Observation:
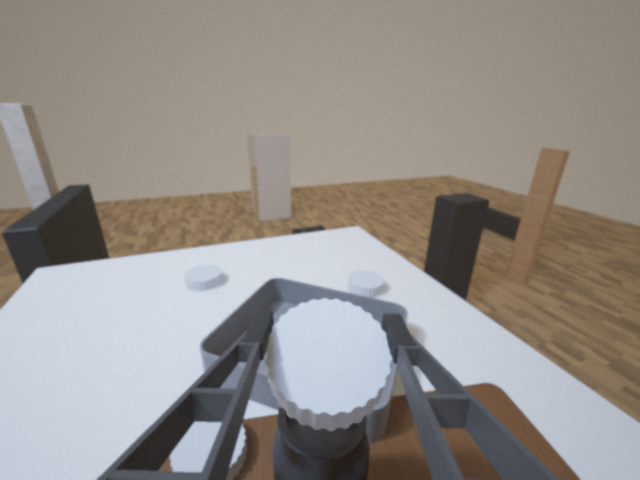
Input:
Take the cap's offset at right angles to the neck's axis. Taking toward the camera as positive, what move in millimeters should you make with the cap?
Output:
-7.6 mm

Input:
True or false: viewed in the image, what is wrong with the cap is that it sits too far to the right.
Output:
True

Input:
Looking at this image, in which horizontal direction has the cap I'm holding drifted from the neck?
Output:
To the right.

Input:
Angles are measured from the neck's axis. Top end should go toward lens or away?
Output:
away

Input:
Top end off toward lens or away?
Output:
toward
